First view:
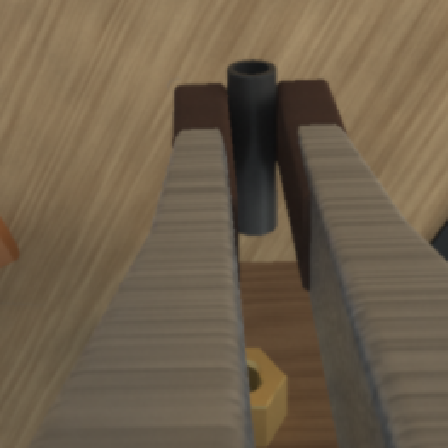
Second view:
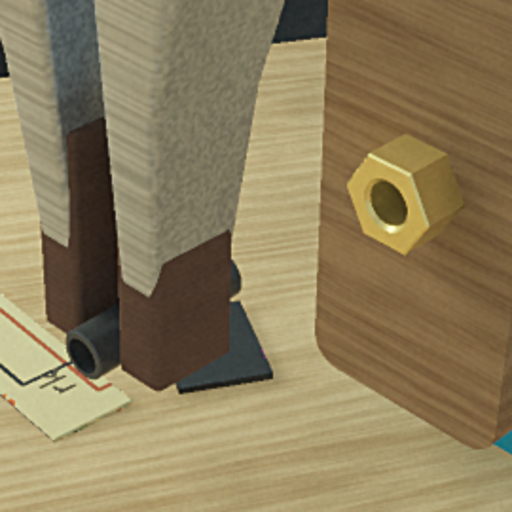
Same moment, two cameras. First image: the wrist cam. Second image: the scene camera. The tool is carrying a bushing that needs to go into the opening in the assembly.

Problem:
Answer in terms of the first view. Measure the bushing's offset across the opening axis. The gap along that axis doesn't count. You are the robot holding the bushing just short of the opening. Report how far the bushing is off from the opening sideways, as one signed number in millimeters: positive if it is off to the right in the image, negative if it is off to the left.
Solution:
+3.4 mm
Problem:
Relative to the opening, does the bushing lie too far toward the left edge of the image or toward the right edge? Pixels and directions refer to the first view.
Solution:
It lies too far toward the right edge.
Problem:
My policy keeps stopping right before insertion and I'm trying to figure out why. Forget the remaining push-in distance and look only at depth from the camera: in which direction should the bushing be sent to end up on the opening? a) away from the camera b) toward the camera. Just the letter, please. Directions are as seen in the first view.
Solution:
a
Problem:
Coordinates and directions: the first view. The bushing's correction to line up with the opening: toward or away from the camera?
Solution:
Away
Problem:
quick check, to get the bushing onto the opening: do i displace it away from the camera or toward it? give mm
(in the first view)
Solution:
away from the camera, 1.8 mm
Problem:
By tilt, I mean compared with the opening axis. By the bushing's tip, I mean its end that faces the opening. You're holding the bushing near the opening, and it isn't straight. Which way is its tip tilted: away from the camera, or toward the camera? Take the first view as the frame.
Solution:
toward
